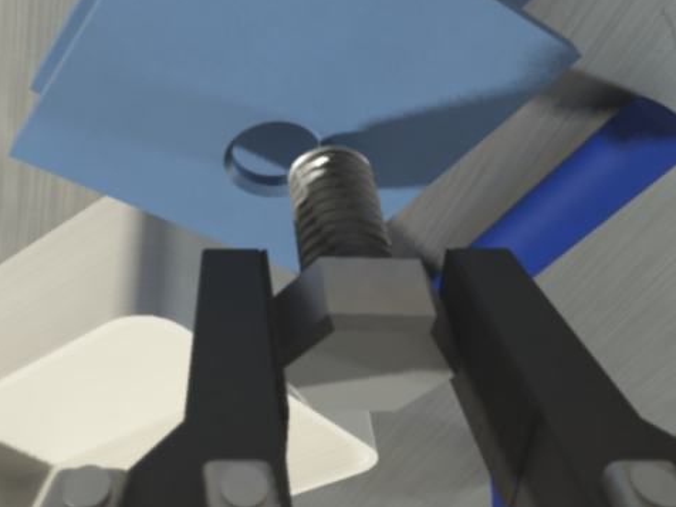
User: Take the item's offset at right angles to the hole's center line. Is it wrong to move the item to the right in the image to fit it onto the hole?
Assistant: Yes
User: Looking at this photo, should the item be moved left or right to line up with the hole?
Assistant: It should be moved left.
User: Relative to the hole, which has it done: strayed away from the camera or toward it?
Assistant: away
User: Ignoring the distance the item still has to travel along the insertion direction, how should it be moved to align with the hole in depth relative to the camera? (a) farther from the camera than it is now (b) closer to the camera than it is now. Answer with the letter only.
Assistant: b
